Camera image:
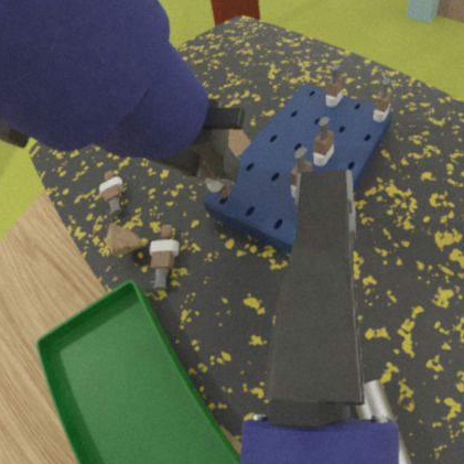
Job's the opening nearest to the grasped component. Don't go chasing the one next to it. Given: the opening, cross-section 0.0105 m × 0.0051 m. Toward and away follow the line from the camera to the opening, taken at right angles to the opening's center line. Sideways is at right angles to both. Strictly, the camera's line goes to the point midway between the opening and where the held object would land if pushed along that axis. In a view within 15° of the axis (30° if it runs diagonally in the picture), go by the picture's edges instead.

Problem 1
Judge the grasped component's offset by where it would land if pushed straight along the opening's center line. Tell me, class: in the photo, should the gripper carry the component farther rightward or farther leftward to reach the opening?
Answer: It should carry it farther leftward.
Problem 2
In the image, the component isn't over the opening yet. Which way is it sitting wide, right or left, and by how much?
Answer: Right, 3.5 mm
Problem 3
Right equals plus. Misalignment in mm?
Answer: 3.5 mm
